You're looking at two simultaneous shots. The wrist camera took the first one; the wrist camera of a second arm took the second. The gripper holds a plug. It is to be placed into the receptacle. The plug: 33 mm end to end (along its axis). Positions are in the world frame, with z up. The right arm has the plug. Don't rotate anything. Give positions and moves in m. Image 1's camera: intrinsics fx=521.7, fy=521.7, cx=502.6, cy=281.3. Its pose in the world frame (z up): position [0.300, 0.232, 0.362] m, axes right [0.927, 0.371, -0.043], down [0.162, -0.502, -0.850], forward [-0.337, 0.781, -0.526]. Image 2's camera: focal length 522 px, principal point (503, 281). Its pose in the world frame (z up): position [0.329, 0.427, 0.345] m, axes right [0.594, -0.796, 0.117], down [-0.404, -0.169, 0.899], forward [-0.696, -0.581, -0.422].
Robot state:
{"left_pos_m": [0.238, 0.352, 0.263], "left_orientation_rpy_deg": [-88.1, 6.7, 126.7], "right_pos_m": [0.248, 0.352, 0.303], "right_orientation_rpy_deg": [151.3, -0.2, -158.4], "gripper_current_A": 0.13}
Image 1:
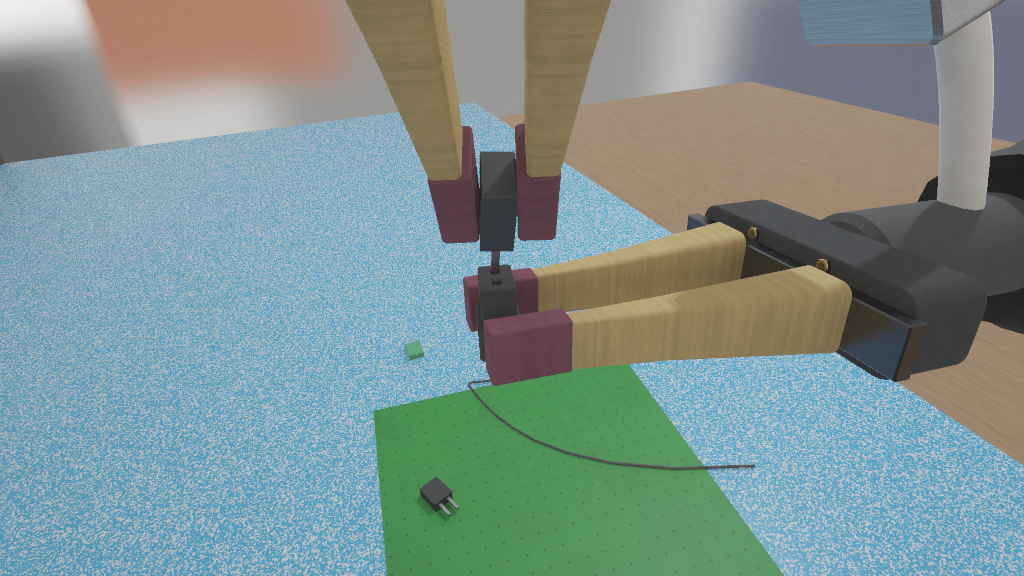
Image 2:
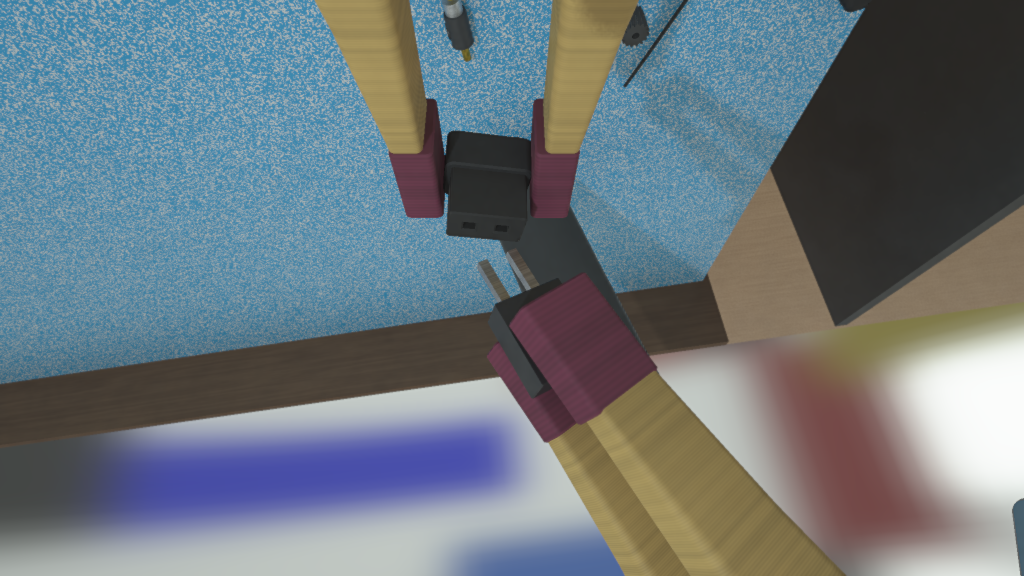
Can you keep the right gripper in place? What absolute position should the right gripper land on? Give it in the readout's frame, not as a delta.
[0.248, 0.352, 0.303]

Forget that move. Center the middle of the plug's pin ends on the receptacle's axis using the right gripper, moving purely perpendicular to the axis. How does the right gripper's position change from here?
[-0.001, 0.002, 0.000]

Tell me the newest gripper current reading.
0.13 A
